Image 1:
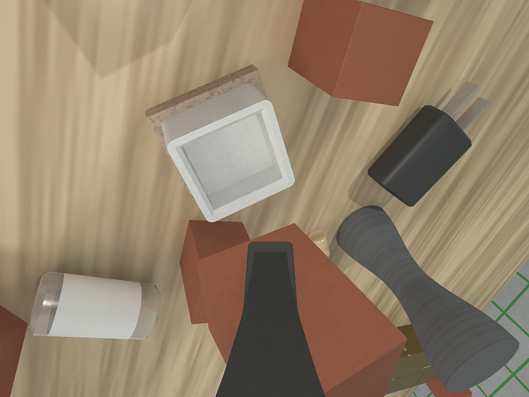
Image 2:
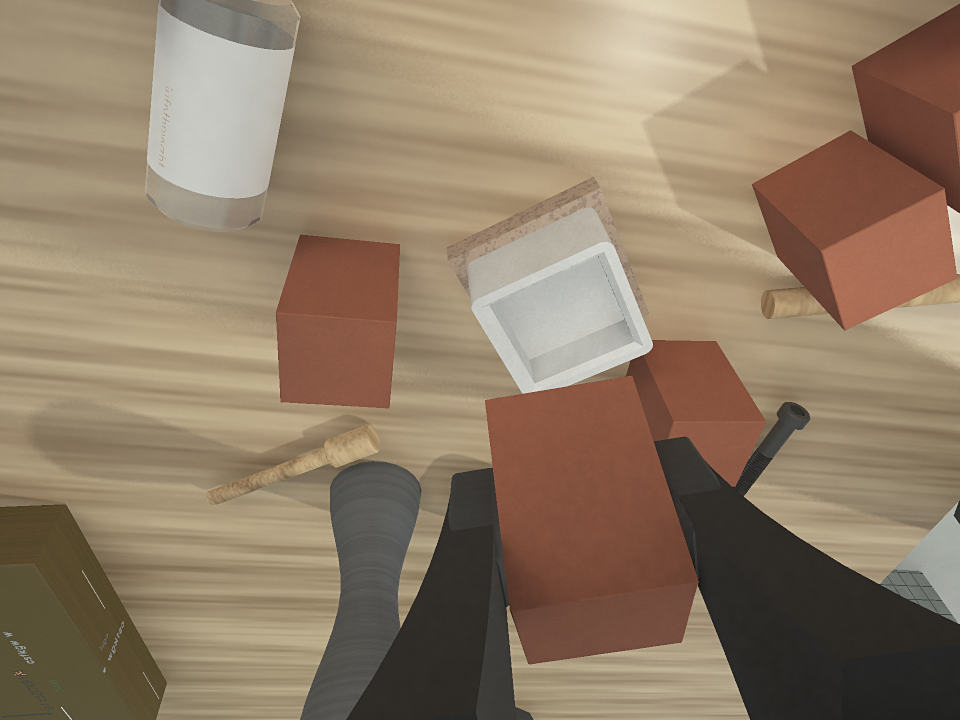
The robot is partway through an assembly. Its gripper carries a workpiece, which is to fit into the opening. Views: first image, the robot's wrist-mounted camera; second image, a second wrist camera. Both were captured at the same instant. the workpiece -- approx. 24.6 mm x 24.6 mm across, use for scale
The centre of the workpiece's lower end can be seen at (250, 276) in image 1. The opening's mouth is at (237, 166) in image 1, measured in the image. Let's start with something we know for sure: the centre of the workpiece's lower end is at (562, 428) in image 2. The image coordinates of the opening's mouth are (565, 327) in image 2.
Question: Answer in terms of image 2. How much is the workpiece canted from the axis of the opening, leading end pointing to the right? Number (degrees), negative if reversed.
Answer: 2
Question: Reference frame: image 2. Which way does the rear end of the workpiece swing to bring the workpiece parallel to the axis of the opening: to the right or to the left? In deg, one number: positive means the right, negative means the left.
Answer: 2
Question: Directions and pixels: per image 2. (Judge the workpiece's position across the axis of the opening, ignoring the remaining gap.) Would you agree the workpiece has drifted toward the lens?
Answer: Yes
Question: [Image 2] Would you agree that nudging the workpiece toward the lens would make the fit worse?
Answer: Yes
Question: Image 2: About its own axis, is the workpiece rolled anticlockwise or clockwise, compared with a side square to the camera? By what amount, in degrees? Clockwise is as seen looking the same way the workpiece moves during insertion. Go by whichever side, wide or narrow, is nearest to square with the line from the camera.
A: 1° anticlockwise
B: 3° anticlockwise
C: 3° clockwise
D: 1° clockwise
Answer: C
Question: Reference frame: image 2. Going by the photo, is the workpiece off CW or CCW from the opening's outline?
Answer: It's off 16° CW.
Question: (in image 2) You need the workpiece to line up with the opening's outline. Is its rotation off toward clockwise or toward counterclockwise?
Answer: It's off toward clockwise.
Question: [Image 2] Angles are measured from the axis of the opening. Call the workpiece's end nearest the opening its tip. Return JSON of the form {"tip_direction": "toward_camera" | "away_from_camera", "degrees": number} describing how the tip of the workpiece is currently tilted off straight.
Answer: {"tip_direction": "toward_camera", "degrees": 10}
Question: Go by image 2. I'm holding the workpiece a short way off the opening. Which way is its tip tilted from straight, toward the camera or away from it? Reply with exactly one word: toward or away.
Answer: toward
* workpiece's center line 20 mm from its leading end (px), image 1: (294, 341)
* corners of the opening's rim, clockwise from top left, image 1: (181, 149), (262, 113), (284, 180), (214, 212)
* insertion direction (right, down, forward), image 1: [-0.32, -0.54, 0.77]
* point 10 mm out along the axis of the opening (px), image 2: (573, 353)
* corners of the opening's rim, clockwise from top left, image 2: (489, 309), (600, 259), (636, 345), (535, 387)
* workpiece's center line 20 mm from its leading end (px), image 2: (583, 531)
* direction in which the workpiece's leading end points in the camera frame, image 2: [-0.09, -0.75, 0.66]
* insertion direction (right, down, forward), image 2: [-0.08, -0.61, 0.79]
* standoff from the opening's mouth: 40.9 mm
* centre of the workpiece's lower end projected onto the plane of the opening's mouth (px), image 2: (530, 305)
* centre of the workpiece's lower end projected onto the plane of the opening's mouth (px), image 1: (214, 189)
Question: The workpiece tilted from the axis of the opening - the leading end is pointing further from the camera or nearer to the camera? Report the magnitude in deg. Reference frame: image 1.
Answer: 4° nearer
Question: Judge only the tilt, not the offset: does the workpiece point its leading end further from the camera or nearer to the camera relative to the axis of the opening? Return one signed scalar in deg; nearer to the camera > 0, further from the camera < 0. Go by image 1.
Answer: 4
